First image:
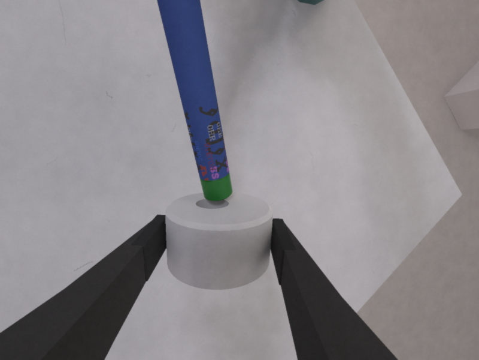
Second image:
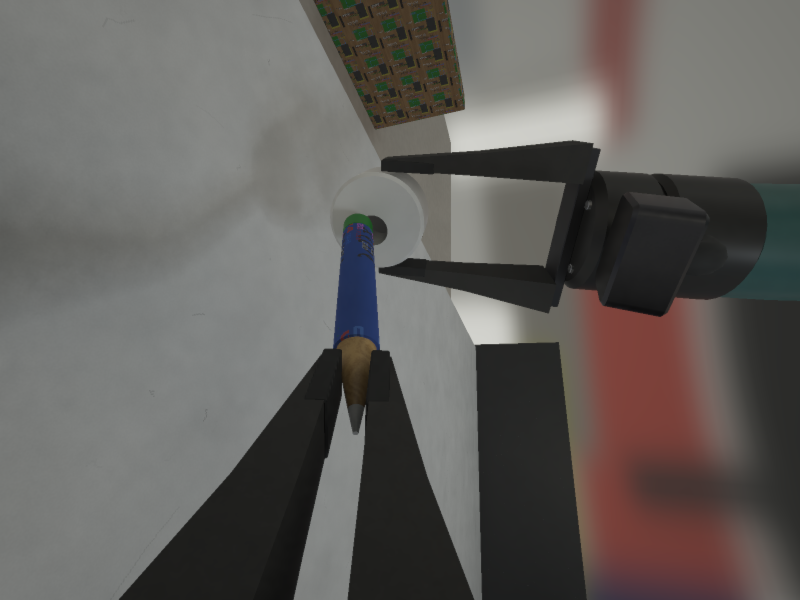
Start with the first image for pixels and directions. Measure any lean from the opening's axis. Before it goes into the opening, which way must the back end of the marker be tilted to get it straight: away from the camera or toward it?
The back end must be tilted 14° away from the camera.
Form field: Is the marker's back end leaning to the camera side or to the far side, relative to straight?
The back end leans 14° to the camera side.
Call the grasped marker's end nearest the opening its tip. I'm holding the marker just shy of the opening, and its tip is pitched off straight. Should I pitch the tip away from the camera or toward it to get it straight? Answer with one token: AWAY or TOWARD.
TOWARD
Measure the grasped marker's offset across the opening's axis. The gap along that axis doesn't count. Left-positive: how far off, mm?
-3.2 mm
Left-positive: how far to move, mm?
3.2 mm
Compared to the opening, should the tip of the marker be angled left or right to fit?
Left.
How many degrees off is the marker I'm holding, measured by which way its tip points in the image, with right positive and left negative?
11°
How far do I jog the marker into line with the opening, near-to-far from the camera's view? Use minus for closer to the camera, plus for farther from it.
-7.2 mm
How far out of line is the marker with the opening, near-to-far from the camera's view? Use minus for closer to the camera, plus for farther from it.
+7.2 mm
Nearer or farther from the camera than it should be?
farther
